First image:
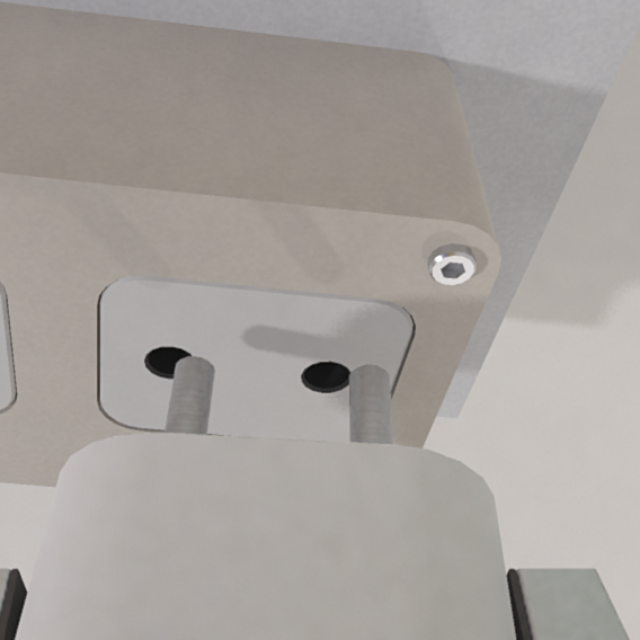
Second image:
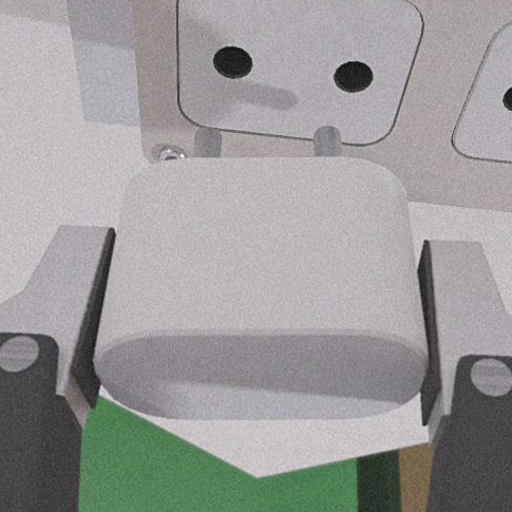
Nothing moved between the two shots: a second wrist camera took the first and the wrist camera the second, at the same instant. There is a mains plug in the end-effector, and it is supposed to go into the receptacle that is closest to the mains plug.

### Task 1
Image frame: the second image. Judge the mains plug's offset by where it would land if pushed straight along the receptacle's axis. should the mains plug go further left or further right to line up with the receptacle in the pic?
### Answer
further right

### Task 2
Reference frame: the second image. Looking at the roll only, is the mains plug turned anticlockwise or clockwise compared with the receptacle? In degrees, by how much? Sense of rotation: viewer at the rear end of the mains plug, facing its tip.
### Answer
7.1° anticlockwise

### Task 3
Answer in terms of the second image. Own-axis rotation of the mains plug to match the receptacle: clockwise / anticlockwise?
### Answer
clockwise

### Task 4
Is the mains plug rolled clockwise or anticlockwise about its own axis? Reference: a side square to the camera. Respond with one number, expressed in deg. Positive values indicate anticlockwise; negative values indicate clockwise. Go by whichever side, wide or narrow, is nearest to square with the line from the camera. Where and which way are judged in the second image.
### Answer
+2.8

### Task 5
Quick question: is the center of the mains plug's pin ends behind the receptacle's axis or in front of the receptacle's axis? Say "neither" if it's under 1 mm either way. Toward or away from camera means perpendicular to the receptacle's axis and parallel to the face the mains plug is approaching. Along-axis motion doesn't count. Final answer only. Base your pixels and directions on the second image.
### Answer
behind

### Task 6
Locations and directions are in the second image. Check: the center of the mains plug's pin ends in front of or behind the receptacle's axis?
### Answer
behind

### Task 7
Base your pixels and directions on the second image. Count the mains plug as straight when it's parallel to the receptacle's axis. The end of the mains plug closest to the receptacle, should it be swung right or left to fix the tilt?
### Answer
It should be swung right.

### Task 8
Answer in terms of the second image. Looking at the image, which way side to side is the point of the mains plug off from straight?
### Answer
Left
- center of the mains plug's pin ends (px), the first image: (282, 370)
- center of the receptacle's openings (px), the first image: (248, 370)
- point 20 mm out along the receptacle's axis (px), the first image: (242, 524)
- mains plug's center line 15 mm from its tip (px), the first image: (275, 493)
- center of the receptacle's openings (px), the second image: (293, 70)
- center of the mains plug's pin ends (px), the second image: (267, 134)
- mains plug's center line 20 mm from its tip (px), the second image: (265, 231)
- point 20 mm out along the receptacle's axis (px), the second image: (288, 161)
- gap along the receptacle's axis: 0.61 cm
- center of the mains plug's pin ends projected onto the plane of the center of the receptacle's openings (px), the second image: (269, 108)
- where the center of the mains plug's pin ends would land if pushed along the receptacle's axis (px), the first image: (282, 327)

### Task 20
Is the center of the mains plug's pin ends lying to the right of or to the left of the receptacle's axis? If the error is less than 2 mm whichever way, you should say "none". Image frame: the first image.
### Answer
right

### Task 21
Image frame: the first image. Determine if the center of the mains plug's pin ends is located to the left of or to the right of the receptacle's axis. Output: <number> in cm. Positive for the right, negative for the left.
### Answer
+0.38
